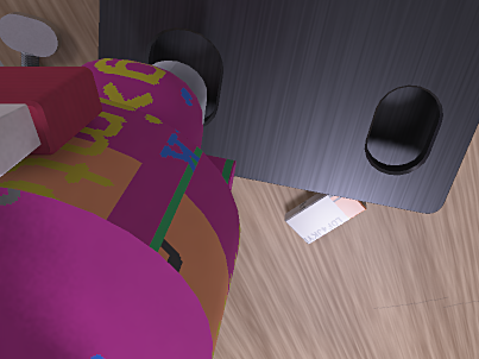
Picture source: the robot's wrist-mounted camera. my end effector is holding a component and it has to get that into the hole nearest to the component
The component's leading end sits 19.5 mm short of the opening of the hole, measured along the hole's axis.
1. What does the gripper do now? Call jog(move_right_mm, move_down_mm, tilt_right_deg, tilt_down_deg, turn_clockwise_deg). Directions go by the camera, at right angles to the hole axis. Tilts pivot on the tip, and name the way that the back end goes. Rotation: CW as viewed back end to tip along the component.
jog(-2.1, -0.6, 0, 0, 0)

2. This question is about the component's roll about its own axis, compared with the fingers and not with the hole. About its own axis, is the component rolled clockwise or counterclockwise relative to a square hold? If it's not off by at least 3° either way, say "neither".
Clockwise

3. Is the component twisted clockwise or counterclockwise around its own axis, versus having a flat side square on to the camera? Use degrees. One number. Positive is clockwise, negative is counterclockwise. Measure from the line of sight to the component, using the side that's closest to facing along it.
-22
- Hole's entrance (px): [182, 82]
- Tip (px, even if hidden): [173, 107]
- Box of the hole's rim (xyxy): [145, 31, 220, 128]
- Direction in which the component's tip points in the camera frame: [-0.07, -0.50, 0.86]
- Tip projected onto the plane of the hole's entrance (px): [189, 83]
